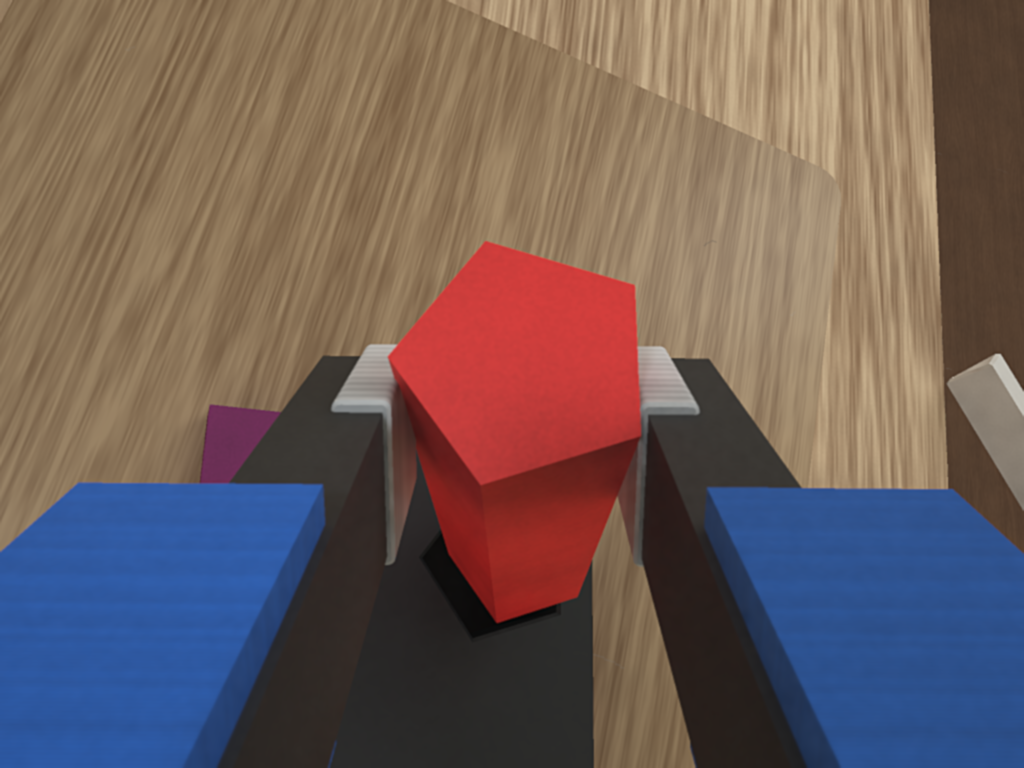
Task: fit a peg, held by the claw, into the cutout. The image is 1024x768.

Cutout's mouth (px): (498, 562)
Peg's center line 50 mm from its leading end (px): (521, 508)
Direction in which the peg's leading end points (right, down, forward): [0.00, 0.35, 0.94]
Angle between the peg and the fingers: 37°
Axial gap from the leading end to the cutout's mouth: 16.0 mm
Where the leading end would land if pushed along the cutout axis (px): (499, 562)
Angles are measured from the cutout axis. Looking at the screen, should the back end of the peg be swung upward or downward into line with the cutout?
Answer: downward
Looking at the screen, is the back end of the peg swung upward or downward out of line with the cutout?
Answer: upward
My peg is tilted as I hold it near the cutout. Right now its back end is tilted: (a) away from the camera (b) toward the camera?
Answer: b
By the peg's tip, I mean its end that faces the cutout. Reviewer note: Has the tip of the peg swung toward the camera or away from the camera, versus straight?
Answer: The tip has swung 17° away from the camera.
